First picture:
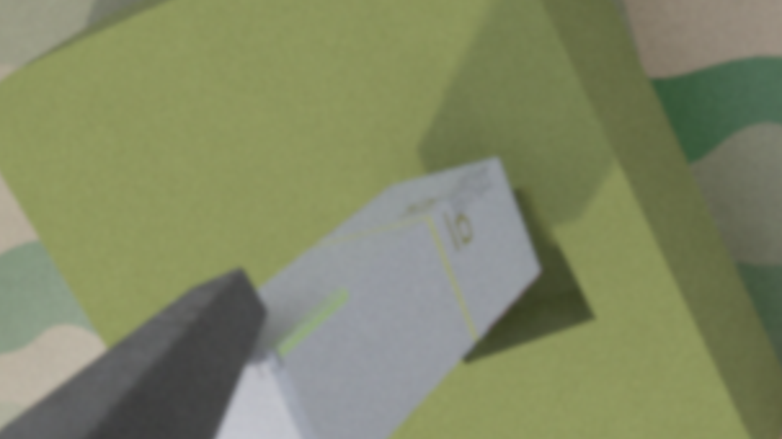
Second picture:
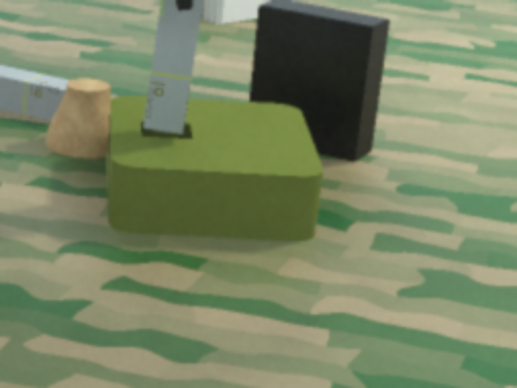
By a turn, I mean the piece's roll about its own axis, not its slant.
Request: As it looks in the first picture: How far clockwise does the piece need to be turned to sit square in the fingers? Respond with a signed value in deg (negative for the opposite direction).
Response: -5

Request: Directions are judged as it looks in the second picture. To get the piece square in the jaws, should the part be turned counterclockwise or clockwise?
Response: Counterclockwise

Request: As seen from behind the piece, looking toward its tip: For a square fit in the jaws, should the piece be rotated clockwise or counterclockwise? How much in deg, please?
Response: Counterclockwise, 5 degrees

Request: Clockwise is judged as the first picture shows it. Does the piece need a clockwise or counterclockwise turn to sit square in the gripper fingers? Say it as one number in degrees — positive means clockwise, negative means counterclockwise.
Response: -5
